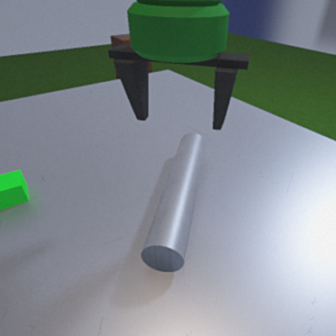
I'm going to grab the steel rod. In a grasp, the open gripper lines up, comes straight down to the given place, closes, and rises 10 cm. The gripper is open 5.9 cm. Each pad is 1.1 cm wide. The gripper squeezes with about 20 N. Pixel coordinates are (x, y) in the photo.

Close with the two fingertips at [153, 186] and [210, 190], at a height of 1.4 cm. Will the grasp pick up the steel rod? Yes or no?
Yes
